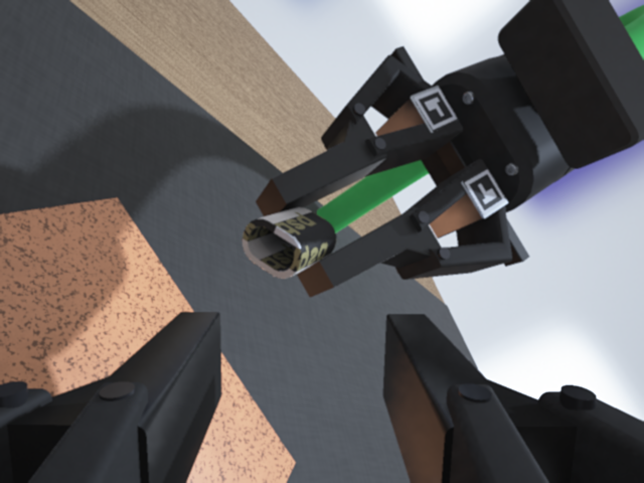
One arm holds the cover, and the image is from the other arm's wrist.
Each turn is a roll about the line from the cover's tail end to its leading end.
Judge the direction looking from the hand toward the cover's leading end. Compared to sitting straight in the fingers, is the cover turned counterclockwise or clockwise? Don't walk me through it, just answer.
clockwise
